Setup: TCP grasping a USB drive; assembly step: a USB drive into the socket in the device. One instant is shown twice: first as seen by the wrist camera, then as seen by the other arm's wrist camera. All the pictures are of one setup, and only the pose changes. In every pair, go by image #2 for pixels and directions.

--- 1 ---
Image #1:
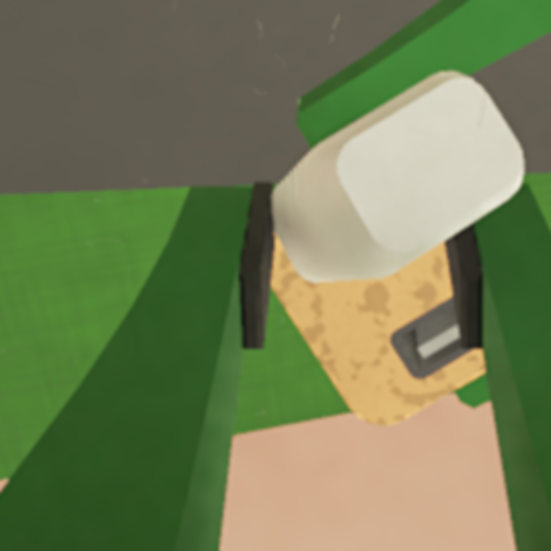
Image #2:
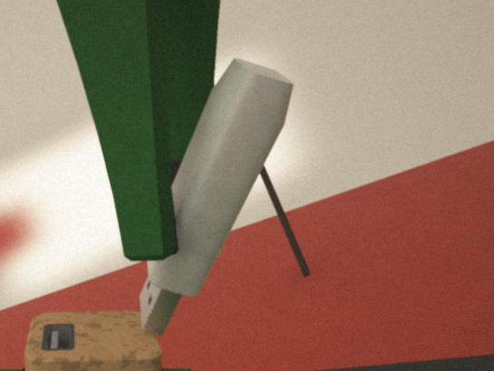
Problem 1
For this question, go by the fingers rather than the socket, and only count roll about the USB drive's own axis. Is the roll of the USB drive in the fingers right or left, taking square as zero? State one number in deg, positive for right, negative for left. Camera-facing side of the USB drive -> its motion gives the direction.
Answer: 31
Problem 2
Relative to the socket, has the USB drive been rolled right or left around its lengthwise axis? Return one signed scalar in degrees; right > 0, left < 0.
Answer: -3
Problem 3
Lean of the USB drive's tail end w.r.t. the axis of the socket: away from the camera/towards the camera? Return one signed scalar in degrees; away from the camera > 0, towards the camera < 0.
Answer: -20
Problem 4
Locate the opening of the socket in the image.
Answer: (58, 336)

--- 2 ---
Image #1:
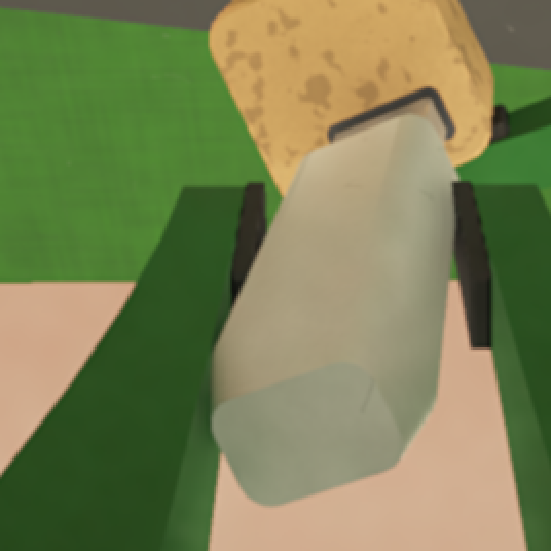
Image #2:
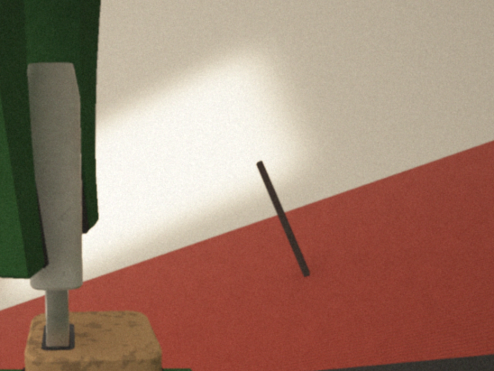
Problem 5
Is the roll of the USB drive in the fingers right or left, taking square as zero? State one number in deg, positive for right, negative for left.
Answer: 25
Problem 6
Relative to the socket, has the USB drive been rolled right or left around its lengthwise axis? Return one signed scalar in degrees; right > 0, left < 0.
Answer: 0
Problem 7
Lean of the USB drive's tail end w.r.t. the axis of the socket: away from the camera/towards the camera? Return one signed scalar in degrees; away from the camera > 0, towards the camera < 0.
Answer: 0
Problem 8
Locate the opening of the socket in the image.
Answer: (58, 336)

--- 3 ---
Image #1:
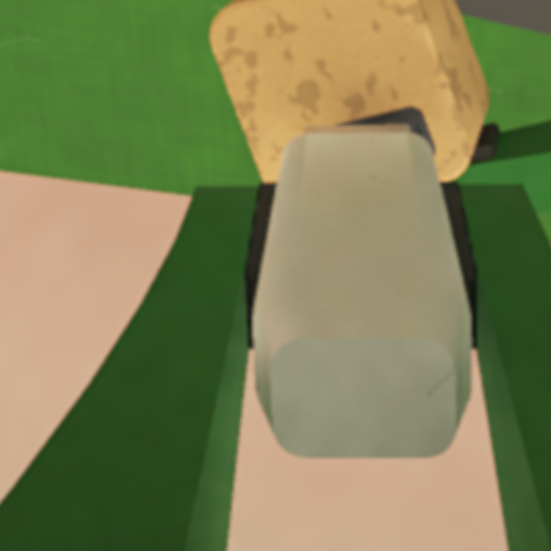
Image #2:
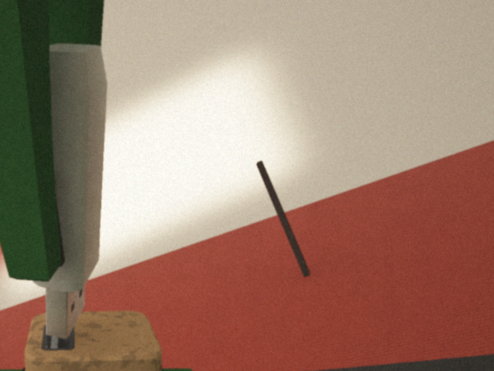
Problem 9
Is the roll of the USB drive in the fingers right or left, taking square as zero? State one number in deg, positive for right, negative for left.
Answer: 0
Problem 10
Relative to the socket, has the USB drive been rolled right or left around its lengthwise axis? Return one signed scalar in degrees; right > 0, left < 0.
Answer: -19
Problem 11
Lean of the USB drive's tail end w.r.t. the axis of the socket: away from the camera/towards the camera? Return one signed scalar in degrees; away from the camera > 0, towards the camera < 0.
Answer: -16
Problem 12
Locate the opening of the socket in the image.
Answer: (58, 336)

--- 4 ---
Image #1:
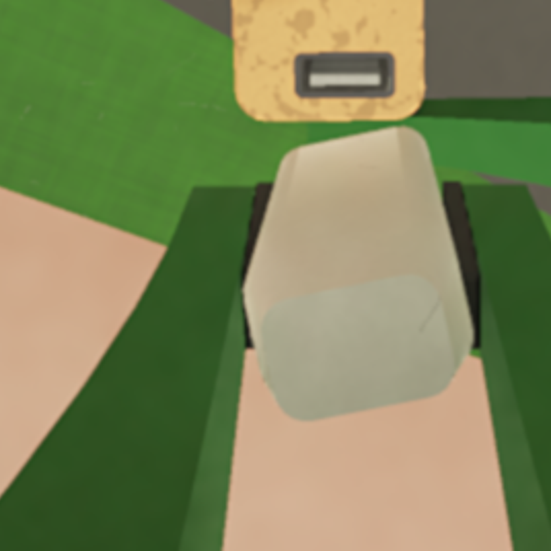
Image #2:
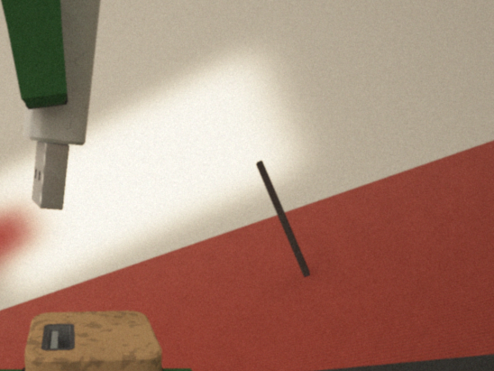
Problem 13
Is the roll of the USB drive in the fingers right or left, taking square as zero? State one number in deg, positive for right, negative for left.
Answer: 11
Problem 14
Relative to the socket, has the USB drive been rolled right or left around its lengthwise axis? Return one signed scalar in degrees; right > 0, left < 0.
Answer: 11
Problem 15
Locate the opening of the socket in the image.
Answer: (58, 336)

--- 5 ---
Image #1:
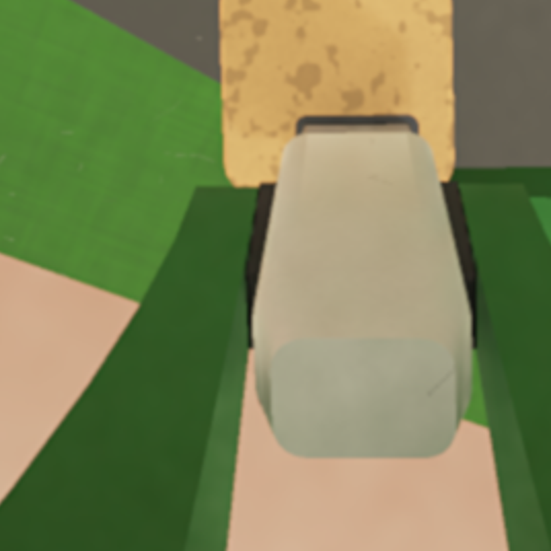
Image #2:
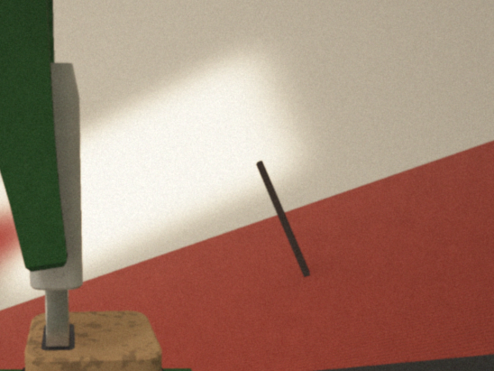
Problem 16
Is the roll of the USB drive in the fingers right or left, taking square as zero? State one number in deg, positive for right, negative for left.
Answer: 0
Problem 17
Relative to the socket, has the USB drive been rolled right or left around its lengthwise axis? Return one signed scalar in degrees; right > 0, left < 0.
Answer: 0
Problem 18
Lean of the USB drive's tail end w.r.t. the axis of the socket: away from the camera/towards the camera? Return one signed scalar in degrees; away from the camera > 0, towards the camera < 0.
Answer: 0
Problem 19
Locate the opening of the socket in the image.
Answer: (58, 336)
